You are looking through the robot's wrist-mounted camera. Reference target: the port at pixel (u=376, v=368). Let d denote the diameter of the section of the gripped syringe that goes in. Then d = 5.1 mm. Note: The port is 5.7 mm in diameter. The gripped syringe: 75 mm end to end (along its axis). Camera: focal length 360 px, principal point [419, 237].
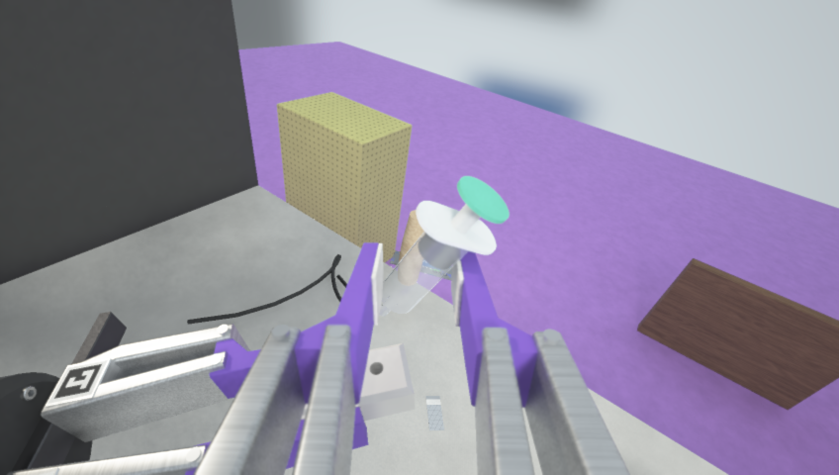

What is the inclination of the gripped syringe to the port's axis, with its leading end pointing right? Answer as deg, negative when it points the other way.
-31

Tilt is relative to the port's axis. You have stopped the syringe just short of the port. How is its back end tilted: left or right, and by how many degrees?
Right, 31°

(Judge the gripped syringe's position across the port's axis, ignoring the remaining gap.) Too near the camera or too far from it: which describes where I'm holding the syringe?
Too far from it.

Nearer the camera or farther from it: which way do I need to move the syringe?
Nearer the camera.

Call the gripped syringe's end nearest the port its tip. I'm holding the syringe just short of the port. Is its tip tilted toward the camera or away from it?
Away from the camera.
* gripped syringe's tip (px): [382, 312]
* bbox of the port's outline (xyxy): [369, 362, 383, 374]
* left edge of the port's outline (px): [369, 369]
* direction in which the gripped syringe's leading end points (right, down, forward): [-0.52, 0.63, 0.57]
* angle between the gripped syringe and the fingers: 78°
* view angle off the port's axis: 30°
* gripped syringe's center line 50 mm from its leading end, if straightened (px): [370, 228]
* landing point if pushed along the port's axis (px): [382, 315]
